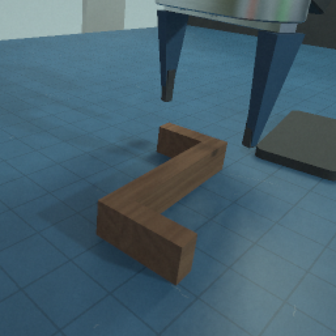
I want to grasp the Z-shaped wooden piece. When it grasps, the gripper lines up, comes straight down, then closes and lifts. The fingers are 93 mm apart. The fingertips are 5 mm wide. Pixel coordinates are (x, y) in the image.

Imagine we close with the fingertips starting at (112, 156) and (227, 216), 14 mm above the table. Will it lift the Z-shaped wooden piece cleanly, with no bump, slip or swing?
Yes
